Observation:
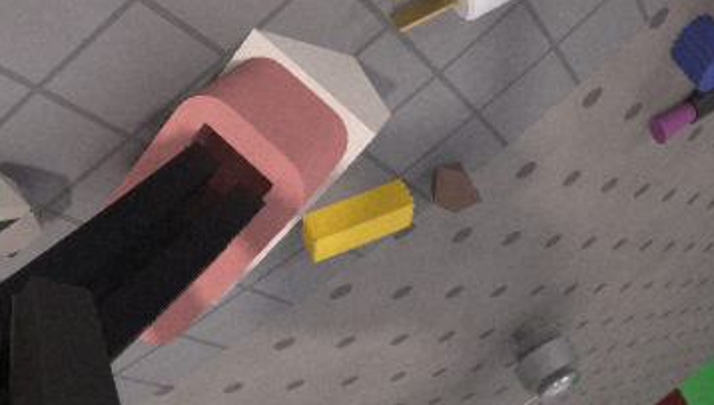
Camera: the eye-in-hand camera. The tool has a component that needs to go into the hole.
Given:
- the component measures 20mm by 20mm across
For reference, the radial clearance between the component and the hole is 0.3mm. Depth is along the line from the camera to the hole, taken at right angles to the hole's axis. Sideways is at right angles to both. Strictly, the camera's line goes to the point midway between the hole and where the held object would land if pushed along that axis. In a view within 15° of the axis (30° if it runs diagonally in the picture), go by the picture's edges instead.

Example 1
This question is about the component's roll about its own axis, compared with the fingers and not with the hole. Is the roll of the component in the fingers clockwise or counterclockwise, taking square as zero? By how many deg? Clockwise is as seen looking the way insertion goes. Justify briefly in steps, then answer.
Across its tip, its midline runs from (172, 171) to (240, 233)
Square in the fingers, that would run from (172, 171) to (240, 233)
So it's rolled about 0°
Final answer: 0 degrees

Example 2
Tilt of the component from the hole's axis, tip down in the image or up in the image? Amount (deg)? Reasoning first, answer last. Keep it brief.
Tip at (206, 202)
50 mm back along its center line: (77, 313)
If it were straight, that would be at (77, 313)
The difference has a component of 0.0 px down in the image
At about 5.78 px/mm, that's 0.0 / 5.78 = 0.0 mm
Its tail end leans asin(0.0 / 50) = 0° that way
Final answer: 0 degrees
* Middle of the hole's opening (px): (214, 183)
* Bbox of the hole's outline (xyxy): [158, 121, 274, 242]
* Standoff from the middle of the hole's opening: 7.6 mm
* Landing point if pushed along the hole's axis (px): (220, 188)
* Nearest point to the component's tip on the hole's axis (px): (199, 196)
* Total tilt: 0 degrees
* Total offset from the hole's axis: 1.9 mm
